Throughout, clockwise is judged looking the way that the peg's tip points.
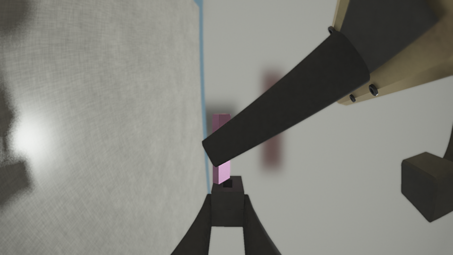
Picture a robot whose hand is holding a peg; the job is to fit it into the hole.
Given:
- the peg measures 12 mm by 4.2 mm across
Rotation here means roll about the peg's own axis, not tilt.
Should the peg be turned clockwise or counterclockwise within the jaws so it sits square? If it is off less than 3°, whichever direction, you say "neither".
counterclockwise
